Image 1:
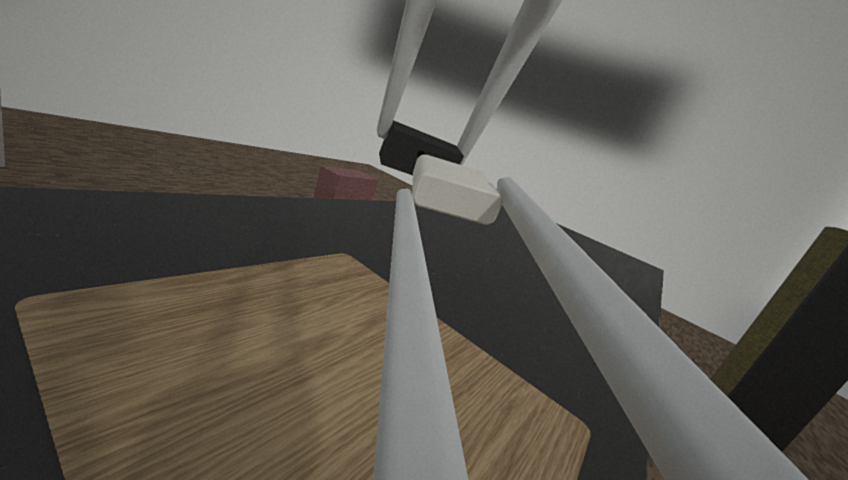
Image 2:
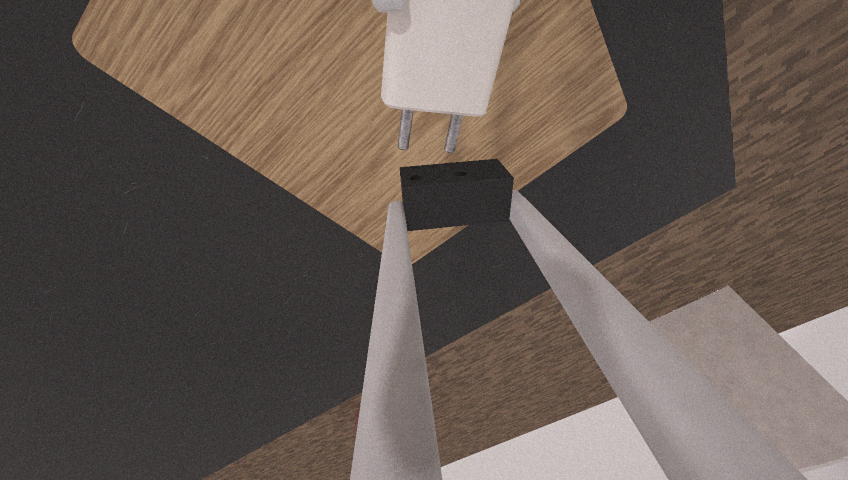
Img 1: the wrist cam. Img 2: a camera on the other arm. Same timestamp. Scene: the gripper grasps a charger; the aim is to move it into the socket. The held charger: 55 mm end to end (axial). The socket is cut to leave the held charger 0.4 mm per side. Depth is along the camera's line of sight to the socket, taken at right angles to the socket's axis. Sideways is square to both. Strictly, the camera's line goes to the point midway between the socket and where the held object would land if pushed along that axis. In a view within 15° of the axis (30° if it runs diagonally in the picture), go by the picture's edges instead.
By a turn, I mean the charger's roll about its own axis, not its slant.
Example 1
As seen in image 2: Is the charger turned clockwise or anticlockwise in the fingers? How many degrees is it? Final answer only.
Clockwise, 22°
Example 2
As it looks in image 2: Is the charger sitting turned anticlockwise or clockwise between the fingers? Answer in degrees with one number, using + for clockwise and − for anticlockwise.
22
